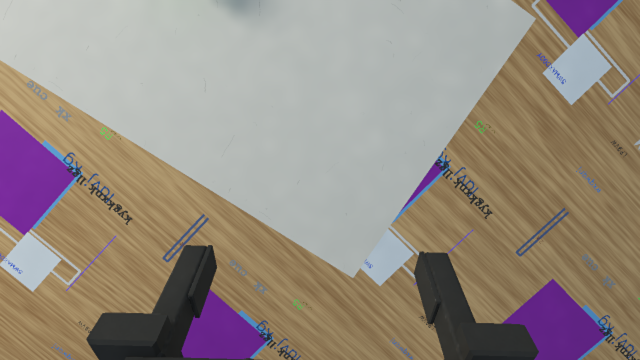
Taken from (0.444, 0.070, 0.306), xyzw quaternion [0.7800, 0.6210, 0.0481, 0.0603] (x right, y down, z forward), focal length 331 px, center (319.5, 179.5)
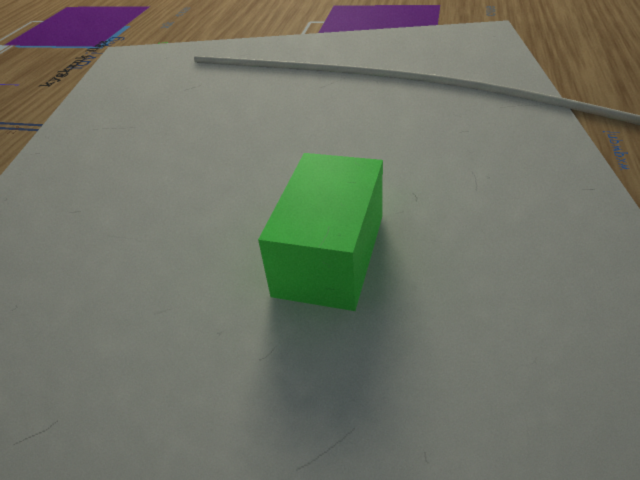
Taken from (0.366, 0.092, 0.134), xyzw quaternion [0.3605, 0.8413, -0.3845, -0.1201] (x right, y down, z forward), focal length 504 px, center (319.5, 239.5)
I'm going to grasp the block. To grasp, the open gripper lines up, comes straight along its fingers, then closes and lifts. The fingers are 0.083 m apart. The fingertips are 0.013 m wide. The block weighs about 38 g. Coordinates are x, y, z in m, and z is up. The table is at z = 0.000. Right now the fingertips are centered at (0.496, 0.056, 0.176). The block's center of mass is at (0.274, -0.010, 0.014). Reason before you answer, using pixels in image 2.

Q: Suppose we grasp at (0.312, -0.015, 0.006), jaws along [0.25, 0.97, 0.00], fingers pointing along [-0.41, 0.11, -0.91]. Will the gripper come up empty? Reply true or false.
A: Open fingertips: (201, 227) and (299, 384)
Their height above the table: 0.006 m
Way in: clear.
Between the pads: nothing. They close 0.003 m to the side of it.
Answer: true
